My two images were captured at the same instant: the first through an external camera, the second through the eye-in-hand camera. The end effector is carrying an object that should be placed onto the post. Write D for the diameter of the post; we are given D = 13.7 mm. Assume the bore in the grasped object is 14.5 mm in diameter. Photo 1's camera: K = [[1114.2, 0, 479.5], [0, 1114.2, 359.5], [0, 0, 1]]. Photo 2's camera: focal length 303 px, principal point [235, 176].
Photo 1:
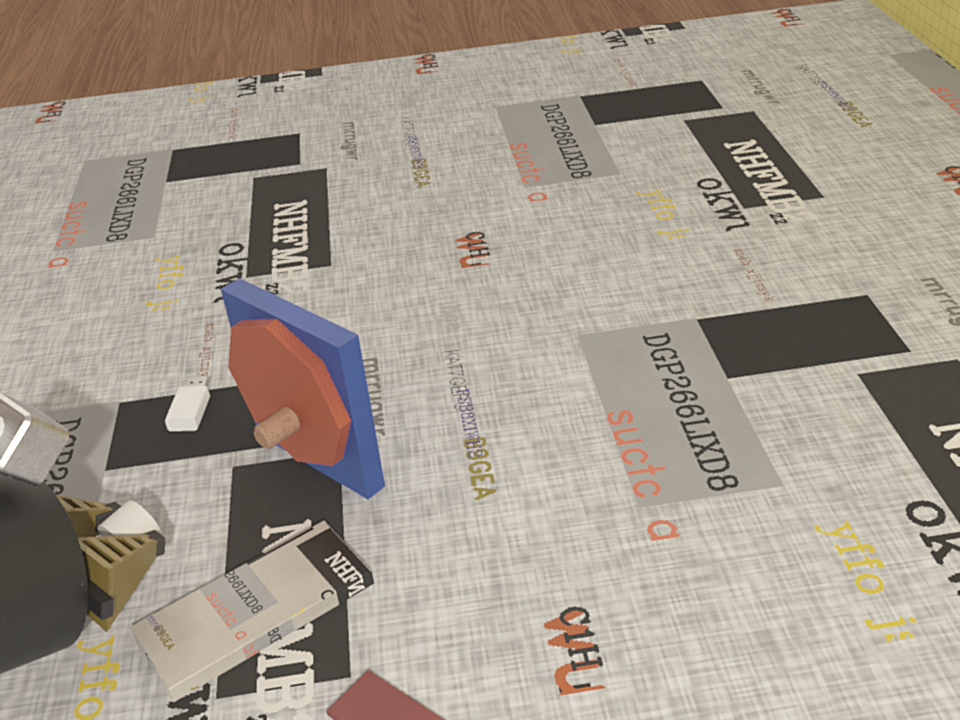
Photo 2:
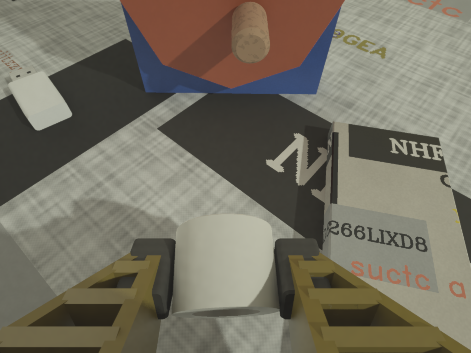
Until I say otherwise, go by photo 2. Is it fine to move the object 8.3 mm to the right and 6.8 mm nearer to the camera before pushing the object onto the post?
No. Swing the object's rear end 2.2° to the left and 6.4° nearer to the camera, pivoting on its leading end. Then make that move, and slide it straight on.
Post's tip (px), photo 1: [260, 439]
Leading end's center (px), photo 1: [145, 518]
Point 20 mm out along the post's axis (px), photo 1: [229, 460]
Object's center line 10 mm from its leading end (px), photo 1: [128, 532]
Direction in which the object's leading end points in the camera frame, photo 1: [0.61, -0.59, 0.53]
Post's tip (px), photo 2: [250, 49]
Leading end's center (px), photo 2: [224, 231]
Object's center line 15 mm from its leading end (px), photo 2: [225, 297]
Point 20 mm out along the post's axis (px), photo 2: [252, 85]
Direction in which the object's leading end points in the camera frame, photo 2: [-0.04, -0.87, 0.49]
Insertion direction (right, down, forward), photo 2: [0.00, -0.81, 0.58]
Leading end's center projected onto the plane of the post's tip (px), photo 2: [228, 66]
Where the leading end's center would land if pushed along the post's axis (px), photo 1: [253, 443]
